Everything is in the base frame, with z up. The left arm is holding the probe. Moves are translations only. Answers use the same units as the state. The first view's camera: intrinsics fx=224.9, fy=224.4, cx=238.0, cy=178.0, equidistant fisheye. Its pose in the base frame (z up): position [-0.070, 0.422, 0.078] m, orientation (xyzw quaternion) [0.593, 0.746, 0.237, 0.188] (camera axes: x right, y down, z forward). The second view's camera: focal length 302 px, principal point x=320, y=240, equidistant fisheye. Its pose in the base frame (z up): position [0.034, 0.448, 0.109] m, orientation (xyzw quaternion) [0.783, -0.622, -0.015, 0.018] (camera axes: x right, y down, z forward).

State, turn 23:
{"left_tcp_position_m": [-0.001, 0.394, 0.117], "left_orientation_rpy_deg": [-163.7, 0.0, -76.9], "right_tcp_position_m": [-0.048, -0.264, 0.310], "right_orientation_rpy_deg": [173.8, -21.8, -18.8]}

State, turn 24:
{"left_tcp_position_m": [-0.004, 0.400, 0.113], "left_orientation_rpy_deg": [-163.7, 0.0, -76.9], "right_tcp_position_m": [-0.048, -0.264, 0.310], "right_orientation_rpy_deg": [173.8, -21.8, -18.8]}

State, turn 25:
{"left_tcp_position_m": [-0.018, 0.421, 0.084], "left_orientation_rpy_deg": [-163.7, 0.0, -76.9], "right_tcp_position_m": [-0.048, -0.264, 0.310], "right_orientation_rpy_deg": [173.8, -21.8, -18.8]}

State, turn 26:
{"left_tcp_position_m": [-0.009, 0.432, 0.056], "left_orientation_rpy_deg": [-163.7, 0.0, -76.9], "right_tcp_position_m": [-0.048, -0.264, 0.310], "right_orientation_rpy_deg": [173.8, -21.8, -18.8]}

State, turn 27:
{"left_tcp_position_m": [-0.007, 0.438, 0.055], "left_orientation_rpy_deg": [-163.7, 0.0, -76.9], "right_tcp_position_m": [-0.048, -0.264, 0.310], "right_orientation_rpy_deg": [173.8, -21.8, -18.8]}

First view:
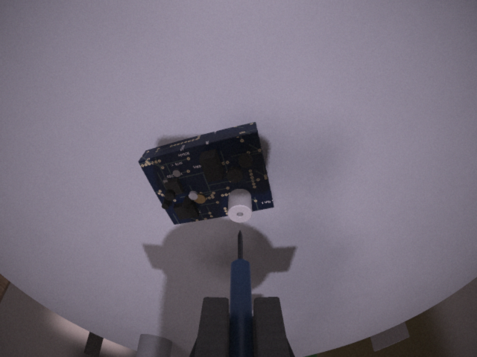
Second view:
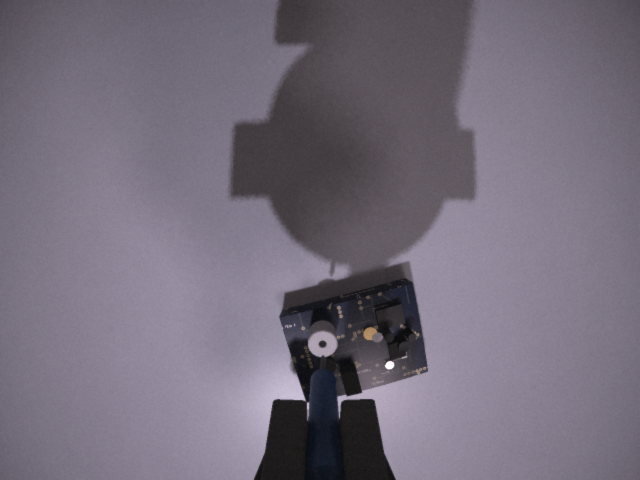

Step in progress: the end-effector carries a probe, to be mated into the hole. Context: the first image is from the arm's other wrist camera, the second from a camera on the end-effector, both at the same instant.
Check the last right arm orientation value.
[173.8, -21.8, -18.8]
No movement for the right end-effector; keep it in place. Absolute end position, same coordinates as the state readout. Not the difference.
[-0.048, -0.264, 0.310]
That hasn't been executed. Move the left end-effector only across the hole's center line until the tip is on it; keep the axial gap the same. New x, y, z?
[-0.007, 0.438, 0.055]
